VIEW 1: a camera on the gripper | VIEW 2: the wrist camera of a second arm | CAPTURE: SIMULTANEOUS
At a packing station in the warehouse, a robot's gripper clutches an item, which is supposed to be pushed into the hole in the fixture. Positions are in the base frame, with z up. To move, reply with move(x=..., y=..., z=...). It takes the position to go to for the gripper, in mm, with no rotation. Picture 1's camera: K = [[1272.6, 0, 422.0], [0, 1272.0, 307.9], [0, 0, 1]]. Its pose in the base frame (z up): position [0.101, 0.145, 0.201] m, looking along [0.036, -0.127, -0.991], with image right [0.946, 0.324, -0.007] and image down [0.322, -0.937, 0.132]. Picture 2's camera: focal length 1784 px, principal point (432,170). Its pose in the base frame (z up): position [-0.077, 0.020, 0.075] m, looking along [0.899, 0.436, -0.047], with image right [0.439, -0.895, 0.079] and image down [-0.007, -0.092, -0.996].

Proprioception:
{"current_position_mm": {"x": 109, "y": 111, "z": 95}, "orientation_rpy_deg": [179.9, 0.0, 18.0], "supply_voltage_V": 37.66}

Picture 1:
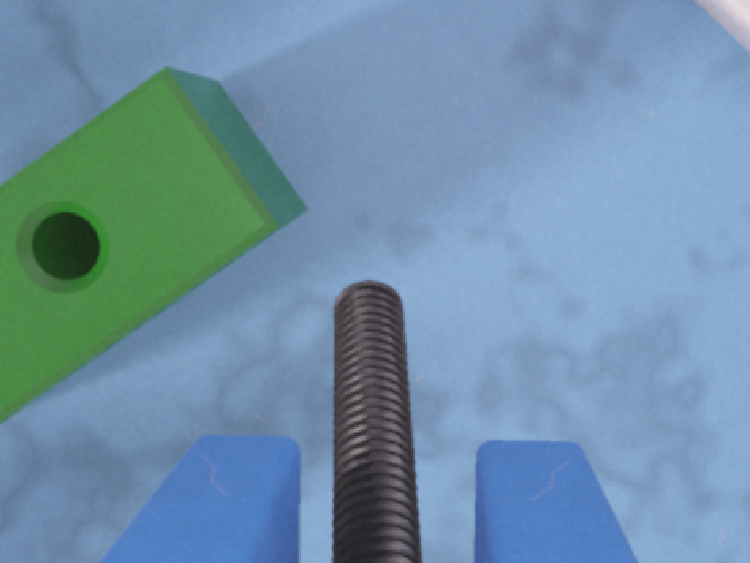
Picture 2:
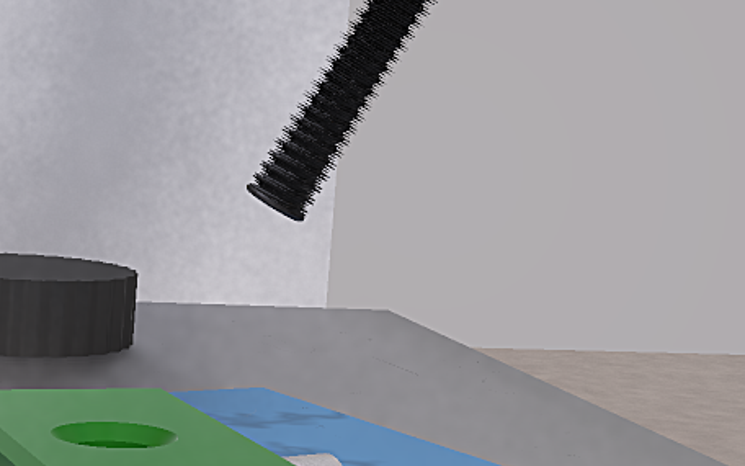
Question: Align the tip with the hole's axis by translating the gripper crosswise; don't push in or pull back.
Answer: move(x=70, y=103, z=95)
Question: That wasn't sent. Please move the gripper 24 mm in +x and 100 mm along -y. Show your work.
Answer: Now at {"x": 109, "y": 111, "z": 95}
Move by {"x": 24, "y": -100, "z": 0}
x: 109 + 24 = 133
y: 111 - 100 = 11
z: 95 + 0 = 95
Final answer: move(x=133, y=11, z=95)
